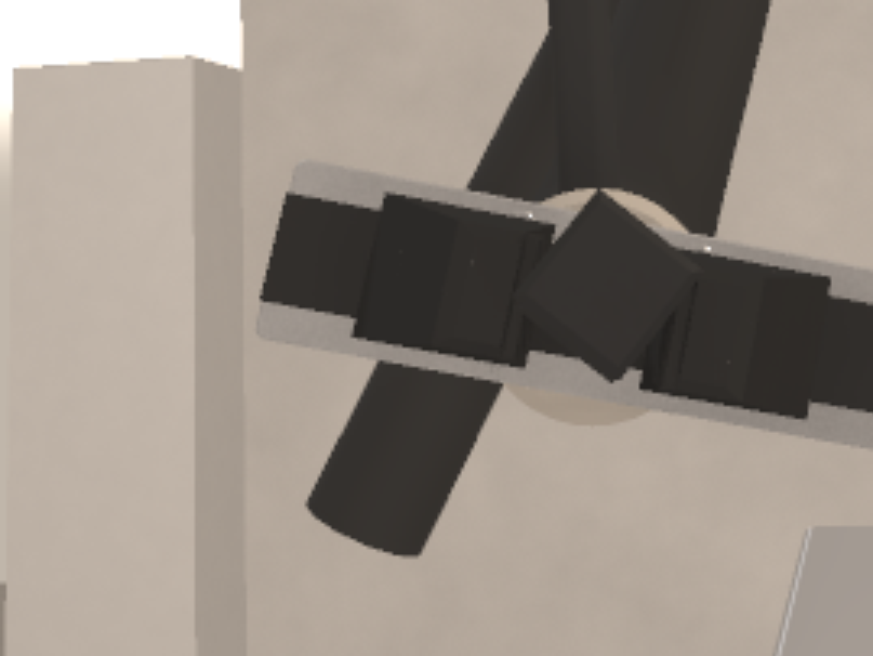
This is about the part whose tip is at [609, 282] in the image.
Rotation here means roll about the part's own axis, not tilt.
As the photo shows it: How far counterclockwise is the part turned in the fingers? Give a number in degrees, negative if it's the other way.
-27
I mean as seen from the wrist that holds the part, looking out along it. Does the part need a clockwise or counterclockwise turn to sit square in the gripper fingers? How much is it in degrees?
27 deg clockwise
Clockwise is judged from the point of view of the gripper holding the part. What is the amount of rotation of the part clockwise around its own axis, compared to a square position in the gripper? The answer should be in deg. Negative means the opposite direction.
-27
